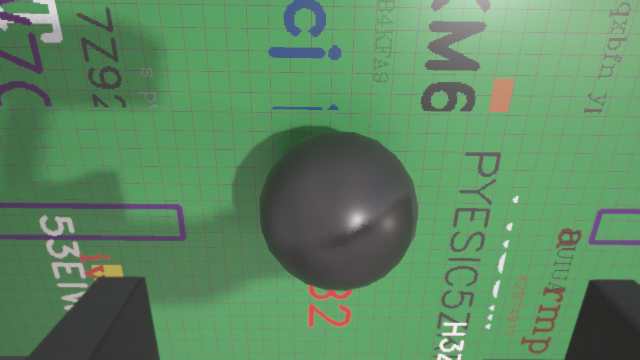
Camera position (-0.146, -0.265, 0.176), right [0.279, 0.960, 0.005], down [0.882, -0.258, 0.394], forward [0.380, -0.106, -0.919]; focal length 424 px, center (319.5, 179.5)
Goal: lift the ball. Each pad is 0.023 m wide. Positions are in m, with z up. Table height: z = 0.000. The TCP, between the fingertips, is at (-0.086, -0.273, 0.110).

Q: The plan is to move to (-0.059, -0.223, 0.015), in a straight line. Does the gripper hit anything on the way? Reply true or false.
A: true

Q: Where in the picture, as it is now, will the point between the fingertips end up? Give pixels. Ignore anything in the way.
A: (471, 184)
